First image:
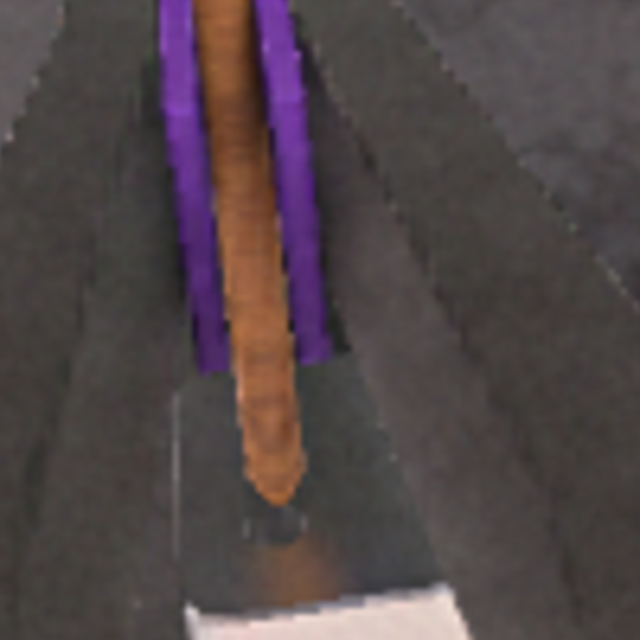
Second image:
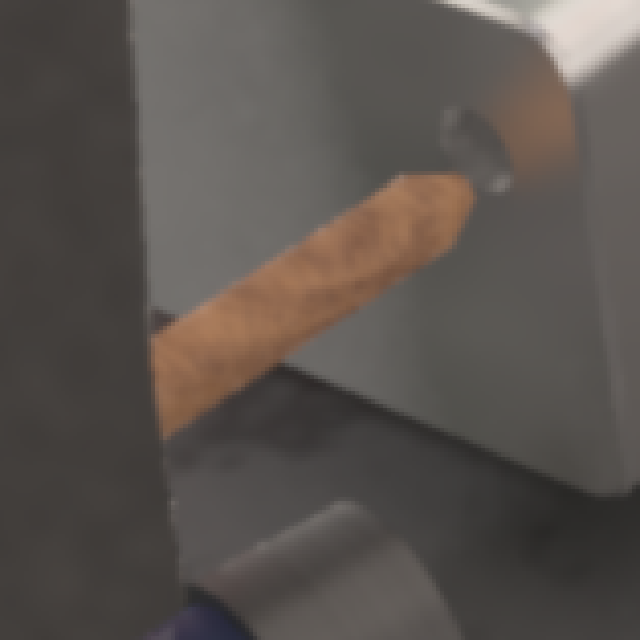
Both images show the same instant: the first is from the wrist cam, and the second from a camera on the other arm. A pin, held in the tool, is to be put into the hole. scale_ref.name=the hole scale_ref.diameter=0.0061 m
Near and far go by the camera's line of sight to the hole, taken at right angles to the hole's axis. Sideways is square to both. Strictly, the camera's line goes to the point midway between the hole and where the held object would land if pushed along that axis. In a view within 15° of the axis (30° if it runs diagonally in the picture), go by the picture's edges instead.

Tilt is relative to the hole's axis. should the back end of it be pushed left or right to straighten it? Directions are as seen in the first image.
left
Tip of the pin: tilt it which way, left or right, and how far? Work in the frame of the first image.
4° to the right
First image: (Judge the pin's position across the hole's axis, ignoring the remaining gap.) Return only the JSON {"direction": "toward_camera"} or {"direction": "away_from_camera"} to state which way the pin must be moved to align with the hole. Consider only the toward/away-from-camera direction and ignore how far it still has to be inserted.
{"direction": "toward_camera"}
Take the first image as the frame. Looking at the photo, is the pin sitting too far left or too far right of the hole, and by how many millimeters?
Too far right, 1 mm
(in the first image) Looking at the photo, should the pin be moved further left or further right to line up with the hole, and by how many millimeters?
Further left, 1 mm
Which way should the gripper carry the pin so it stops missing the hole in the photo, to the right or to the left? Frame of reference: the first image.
It should carry it to the left.
